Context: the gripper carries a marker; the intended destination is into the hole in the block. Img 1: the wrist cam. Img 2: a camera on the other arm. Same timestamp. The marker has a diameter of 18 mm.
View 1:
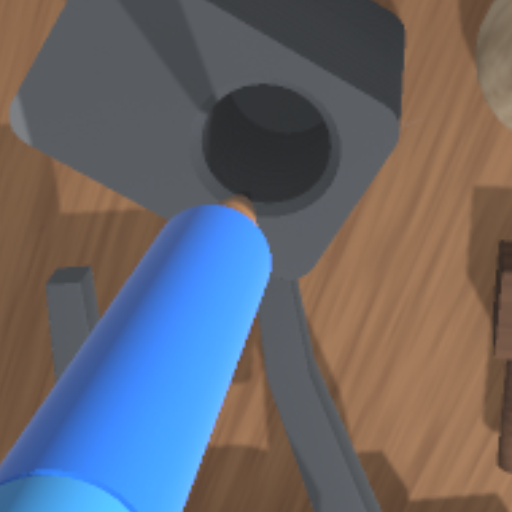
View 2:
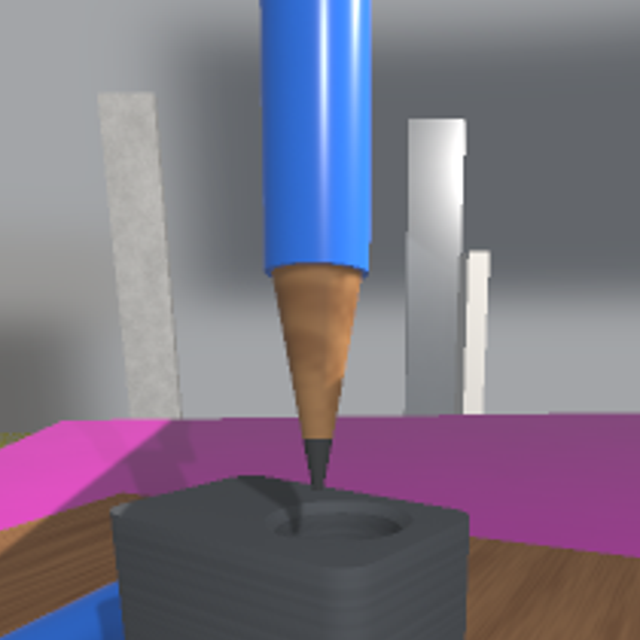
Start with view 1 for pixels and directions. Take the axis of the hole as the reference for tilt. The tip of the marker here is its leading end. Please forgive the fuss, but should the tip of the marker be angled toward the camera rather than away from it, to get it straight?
Yes

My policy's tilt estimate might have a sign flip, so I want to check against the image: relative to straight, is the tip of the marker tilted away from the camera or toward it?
The tip is tilted away from the camera.

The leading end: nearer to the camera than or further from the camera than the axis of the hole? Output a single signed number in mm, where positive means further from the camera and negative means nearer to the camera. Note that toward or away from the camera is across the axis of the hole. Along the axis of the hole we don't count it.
6.8

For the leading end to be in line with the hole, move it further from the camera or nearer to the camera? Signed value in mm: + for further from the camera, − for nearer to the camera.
-6.8
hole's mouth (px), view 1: x=265, y=148
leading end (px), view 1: x=246, y=195
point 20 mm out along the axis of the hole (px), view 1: x=251, y=194
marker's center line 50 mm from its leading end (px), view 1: x=197, y=289
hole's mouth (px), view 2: x=338, y=519
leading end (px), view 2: x=317, y=490
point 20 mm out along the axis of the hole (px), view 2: x=336, y=412
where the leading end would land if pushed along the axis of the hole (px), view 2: x=318, y=528
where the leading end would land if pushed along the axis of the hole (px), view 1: x=251, y=179

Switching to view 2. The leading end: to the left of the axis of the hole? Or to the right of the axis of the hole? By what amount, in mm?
left, 3.6 mm

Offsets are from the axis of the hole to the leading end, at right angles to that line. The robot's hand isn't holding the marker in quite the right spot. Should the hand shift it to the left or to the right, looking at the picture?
It should shift it to the right.
